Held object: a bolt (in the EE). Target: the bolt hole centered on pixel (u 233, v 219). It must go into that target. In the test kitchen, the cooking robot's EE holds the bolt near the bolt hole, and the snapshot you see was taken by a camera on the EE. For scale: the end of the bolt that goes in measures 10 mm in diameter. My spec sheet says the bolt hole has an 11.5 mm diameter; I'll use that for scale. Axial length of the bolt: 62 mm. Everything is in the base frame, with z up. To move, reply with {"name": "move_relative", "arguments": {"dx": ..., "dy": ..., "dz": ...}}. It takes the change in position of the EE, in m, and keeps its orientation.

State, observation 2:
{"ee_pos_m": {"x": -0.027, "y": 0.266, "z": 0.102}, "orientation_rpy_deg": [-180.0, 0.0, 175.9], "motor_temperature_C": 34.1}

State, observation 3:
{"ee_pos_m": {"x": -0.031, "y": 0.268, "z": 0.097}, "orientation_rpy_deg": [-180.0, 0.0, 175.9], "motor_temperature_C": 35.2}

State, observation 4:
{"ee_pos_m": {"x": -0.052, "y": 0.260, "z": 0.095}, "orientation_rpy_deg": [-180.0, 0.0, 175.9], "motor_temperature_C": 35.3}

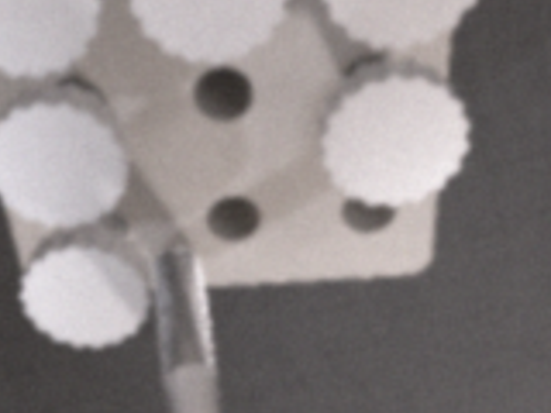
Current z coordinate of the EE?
0.095
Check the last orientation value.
[-180.0, 0.0, 175.9]
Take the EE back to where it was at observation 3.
{"name": "move_relative", "arguments": {"dx": 0.021, "dy": 0.008, "dz": 0.002}}
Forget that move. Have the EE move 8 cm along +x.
{"name": "move_relative", "arguments": {"dx": 0.080, "dy": 0.000, "dz": 0.000}}
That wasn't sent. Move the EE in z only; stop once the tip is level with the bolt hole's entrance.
{"name": "move_relative", "arguments": {"dx": 0.000, "dy": 0.000, "dz": -0.002}}
